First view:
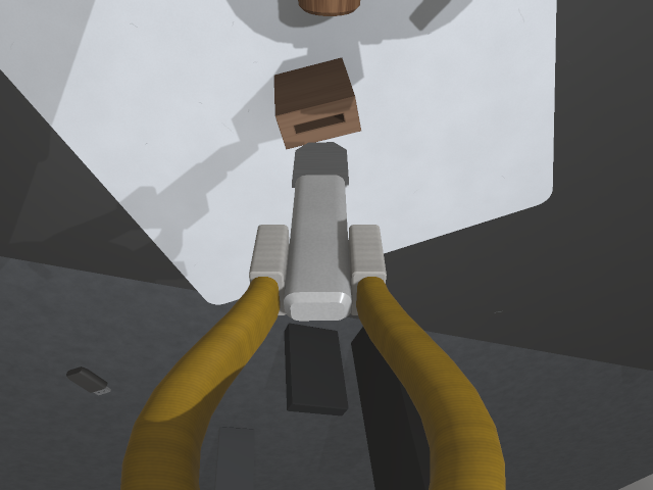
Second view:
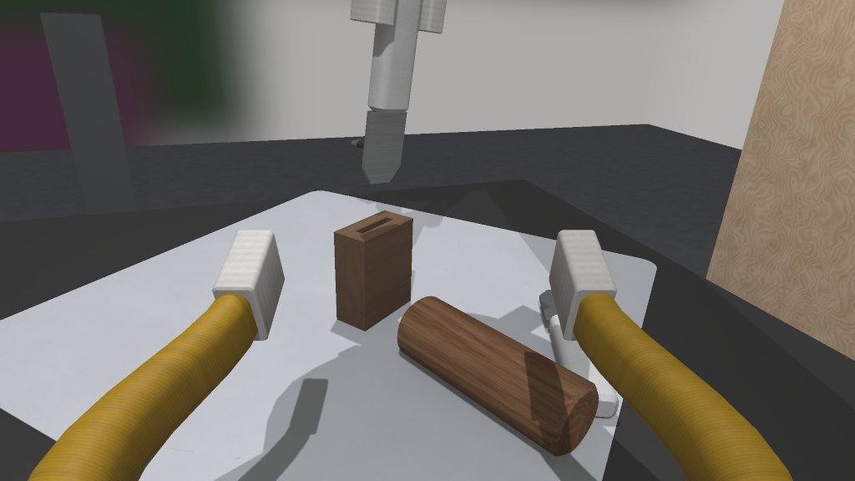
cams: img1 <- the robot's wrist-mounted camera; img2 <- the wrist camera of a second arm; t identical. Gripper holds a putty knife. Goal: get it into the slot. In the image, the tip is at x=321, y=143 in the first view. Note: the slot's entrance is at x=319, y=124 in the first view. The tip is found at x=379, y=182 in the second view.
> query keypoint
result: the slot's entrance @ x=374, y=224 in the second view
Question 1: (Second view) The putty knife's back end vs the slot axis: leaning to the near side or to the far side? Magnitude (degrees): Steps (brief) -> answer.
If it were straight, the putty knife would be seen about 73° from end-on
It's seen about 75° from end-on
Its back end leans 75 - 73 = 2° to the far side, so its tip points to the near side
So: Far side, 2 degrees
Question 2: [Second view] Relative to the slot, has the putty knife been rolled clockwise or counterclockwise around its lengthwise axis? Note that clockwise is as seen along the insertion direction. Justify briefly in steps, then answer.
Across its tip, its midline runs from x=370, y=183 to x=388, y=181
Matched to the slot, that would run from x=372, y=184 to x=386, y=181
So it's rolled about 12° clockwise
So: Clockwise
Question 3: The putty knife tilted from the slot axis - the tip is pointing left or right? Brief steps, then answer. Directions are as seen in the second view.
Tip at x=379, y=182
50 mm back along its center line: x=392, y=74
If it were straight, that would be at x=380, y=73
The difference has a component of 12.0 px right
At about 2.28 px/mm, that's 12.0 / 2.28 = 5.3 mm
Its back end leans asin(5.3 / 50) = 6° that way, so its tip points left
So: Left
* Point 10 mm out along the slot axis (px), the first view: x=321, y=134
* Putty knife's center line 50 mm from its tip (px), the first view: x=319, y=210
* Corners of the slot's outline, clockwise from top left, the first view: x=293, y=126, x=343, y=113, x=344, y=122, x=296, y=134
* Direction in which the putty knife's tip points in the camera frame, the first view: [0.00, -0.65, 0.76]
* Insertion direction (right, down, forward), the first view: [-0.10, -0.68, 0.73]
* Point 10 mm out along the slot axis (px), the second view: x=374, y=205
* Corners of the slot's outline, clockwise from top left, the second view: x=355, y=230, x=386, y=216, x=393, y=218, x=362, y=232
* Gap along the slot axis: 21.7 mm
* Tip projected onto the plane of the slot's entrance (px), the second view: x=379, y=225
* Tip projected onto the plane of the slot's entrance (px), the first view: x=317, y=119
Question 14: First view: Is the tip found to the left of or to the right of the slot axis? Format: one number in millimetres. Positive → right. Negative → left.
-0.7
